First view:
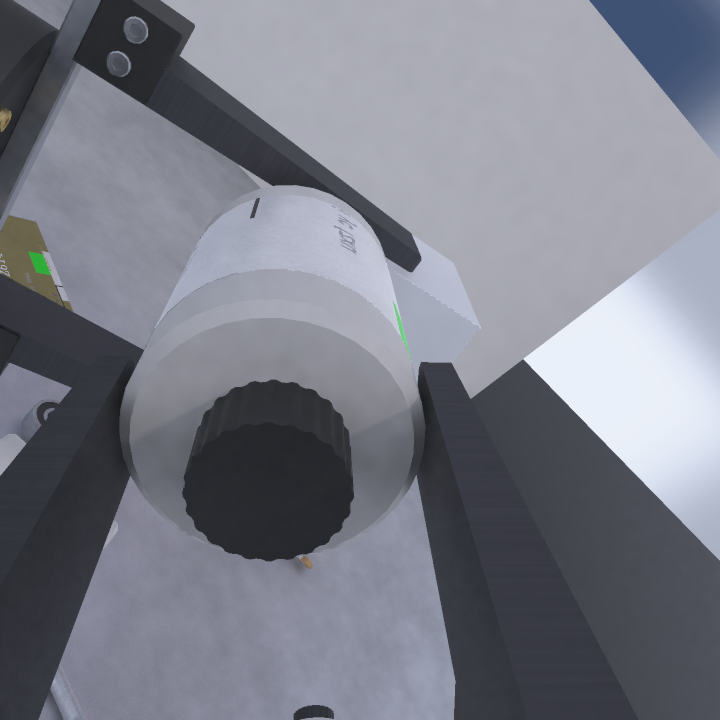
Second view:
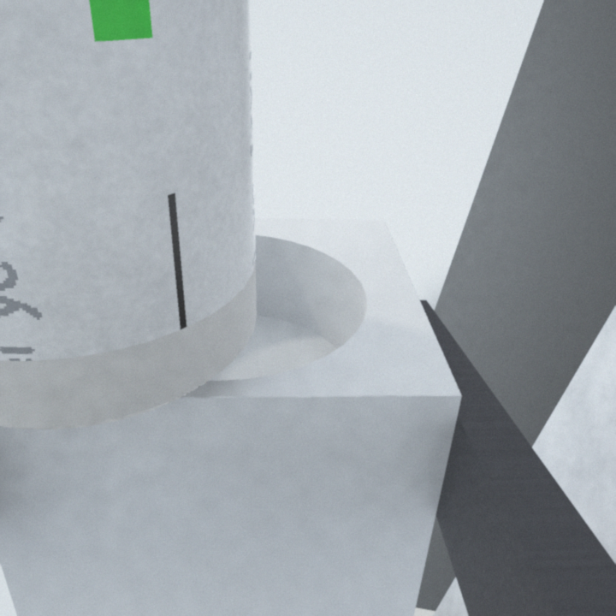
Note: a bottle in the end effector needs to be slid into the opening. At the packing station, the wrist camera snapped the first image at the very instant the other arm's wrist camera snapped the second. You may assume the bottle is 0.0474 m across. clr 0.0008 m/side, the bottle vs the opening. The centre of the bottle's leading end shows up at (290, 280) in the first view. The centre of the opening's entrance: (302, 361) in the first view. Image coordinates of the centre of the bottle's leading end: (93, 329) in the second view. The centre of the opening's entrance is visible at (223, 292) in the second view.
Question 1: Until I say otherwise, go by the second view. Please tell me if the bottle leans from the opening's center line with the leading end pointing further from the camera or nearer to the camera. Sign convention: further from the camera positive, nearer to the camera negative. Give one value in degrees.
-0.8
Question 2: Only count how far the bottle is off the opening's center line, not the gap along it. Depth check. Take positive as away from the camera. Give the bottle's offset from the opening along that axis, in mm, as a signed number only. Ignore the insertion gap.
-11.8
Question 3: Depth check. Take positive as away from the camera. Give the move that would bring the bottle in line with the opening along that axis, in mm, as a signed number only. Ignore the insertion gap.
+11.8
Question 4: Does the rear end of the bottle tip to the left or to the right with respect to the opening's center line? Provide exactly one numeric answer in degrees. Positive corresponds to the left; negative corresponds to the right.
+1.1
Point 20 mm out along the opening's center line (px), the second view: (220, 179)
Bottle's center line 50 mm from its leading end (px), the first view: (281, 374)
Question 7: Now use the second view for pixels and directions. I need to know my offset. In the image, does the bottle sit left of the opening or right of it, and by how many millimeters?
Left of it, 20.4 mm
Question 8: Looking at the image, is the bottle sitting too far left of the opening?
Yes
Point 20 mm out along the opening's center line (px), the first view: (299, 399)
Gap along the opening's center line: 2.3 mm
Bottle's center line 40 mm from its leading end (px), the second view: (41, 31)
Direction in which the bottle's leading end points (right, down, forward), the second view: [-0.02, 0.86, 0.50]
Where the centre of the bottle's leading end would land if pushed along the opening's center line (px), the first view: (291, 277)
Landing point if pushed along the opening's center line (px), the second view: (95, 342)
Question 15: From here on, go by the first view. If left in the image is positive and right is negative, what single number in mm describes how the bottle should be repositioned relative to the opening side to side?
-5.4 mm
